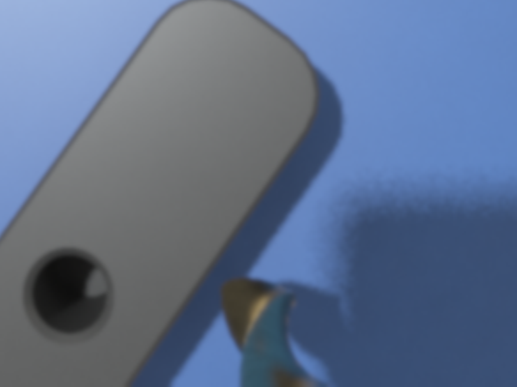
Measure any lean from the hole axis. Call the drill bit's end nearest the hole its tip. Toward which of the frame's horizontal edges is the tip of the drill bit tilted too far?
Toward the top edge
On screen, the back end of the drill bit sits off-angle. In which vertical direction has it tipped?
Down
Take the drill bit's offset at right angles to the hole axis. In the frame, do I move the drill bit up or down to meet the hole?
down
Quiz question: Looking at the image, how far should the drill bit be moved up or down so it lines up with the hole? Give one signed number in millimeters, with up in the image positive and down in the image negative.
-1.4 mm
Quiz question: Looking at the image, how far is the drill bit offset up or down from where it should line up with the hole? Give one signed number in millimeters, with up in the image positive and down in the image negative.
+1.4 mm
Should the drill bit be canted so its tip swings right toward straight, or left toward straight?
Right
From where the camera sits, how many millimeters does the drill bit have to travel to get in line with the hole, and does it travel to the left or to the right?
23.3 mm, to the left
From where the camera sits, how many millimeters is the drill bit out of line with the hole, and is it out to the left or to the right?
23.3 mm, to the right
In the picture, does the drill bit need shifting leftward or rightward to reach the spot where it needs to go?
It needs shifting leftward.
